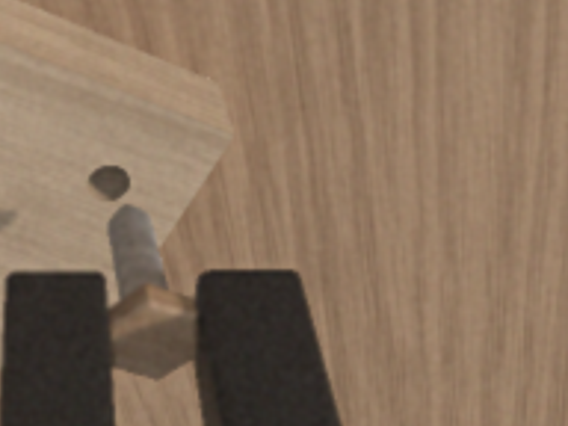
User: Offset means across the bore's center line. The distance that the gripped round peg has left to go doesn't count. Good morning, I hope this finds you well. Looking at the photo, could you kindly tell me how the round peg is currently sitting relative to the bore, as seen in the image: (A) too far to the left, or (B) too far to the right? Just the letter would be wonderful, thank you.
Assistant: B

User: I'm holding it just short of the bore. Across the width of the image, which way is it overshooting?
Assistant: To the right.

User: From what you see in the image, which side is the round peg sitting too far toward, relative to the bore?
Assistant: The right

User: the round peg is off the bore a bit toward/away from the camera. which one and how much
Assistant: toward, 1.1 mm

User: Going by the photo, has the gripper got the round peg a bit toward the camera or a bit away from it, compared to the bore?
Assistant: A bit toward the camera, 1.1 mm.

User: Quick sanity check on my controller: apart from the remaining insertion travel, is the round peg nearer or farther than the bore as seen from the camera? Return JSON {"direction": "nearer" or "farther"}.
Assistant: {"direction": "nearer"}

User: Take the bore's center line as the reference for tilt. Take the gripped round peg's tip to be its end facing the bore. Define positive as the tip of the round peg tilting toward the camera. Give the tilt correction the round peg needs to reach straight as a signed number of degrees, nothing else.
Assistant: 5

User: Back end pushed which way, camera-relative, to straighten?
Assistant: Away from the camera.

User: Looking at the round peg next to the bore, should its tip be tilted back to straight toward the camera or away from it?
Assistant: Its tip should be tilted back toward the camera.
